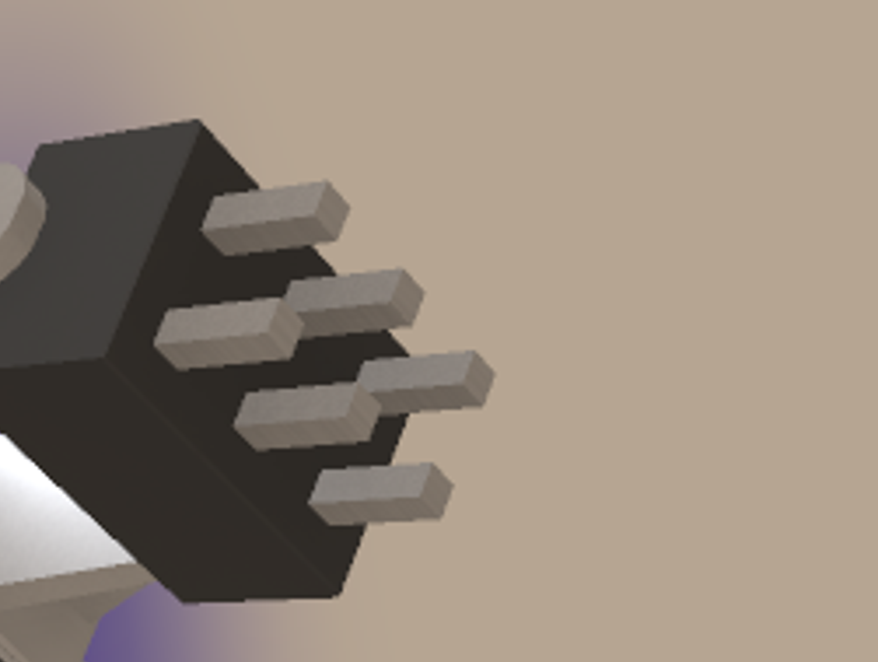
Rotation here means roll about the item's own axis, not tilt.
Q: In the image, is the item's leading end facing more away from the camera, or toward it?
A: toward
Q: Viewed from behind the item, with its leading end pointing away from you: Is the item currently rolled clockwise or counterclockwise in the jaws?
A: clockwise
